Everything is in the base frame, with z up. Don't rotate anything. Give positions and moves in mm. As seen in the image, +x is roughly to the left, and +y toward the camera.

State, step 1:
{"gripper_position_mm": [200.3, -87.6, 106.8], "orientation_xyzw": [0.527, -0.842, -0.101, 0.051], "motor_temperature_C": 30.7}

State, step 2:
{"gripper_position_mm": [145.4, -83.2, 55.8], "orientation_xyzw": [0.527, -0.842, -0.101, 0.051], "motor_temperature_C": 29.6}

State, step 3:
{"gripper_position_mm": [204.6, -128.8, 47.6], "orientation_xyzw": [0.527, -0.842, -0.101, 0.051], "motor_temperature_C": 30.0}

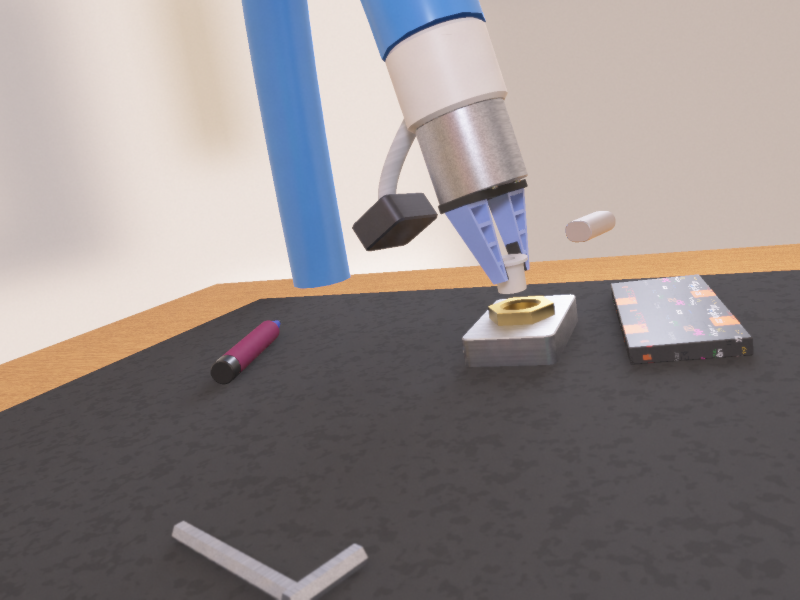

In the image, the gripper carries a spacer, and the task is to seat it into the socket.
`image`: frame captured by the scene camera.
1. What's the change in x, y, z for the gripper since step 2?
[59.2, -45.6, -8.2]
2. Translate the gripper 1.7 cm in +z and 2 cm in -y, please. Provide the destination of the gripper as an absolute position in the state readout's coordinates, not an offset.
[204.6, -148.8, 64.6]
